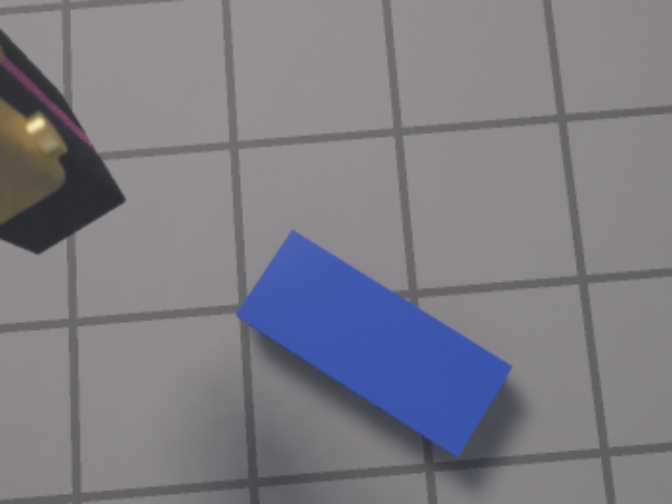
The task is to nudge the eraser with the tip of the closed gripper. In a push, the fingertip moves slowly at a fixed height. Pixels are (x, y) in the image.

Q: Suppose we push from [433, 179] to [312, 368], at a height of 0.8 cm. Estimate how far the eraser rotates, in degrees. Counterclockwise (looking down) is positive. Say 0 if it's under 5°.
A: 44
